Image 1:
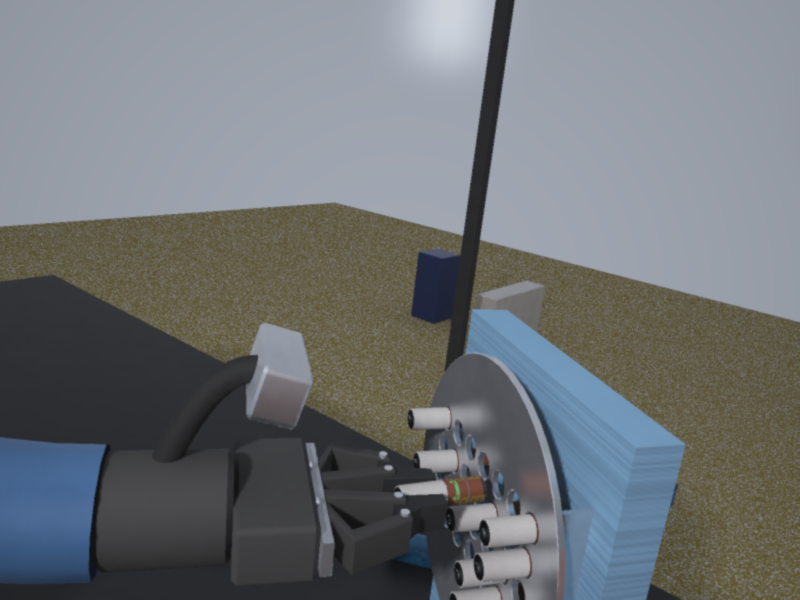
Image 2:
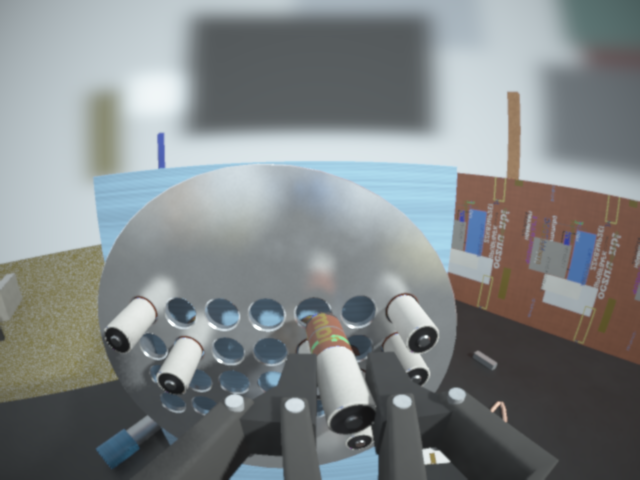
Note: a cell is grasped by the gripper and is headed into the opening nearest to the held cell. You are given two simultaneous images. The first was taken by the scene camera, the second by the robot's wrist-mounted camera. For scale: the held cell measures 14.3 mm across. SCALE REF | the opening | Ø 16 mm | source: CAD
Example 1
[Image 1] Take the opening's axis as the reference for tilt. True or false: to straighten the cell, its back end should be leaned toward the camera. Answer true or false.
false
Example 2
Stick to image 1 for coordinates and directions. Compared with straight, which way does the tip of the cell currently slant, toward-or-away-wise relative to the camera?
Away from the camera
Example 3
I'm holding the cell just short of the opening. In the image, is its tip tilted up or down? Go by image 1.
Up
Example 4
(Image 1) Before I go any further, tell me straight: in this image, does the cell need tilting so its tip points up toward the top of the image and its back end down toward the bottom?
No
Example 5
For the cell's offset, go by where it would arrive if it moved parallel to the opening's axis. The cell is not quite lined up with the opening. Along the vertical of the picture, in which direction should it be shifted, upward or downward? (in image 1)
Upward
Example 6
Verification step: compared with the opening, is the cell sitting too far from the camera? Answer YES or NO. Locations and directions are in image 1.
NO
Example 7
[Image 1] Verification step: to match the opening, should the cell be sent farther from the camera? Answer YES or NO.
YES
